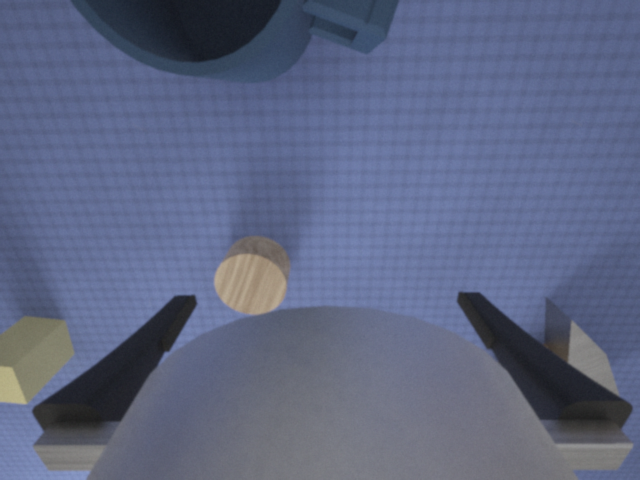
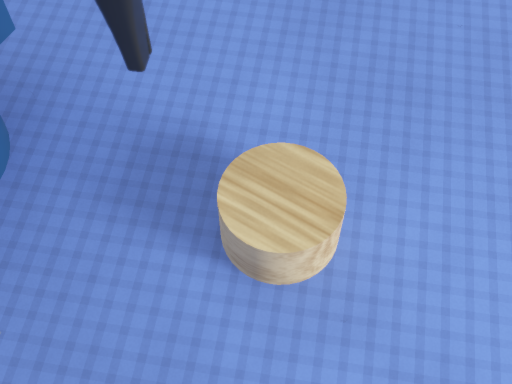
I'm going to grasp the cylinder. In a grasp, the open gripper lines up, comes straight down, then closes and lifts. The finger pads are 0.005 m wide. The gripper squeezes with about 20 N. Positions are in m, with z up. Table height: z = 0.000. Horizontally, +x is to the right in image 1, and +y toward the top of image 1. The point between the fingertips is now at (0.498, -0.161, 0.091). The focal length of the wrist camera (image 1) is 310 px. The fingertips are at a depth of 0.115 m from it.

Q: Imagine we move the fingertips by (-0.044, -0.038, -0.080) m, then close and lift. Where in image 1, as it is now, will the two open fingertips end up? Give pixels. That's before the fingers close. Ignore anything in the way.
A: (185, 273) and (331, 271)

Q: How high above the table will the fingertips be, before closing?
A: 0.011 m

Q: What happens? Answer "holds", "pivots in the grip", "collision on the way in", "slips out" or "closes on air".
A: holds

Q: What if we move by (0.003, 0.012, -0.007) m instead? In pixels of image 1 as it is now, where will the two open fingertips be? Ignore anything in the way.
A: (204, 261) and (463, 258)

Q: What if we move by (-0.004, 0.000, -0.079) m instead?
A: (238, 220) and (399, 217)
